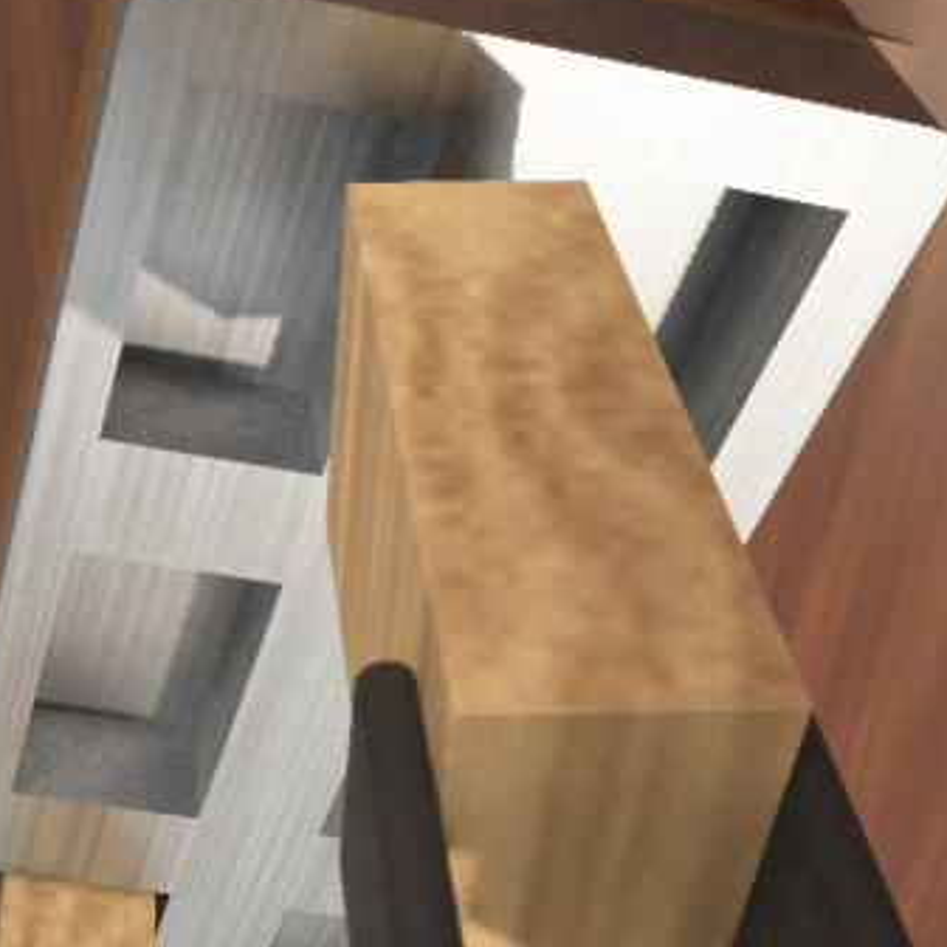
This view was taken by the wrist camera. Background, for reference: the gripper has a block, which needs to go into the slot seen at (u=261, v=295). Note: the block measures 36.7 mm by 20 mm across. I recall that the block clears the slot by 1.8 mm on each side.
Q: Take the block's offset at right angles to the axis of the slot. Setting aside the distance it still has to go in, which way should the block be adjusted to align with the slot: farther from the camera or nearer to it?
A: Nearer

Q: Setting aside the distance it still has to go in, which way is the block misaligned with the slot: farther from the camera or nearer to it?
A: Farther

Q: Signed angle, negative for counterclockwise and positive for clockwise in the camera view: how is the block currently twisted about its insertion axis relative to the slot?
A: -13°

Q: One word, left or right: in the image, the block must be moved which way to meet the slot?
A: left

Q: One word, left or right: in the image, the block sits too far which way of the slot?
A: right

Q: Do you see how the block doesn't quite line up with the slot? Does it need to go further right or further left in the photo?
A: It needs to go further left.
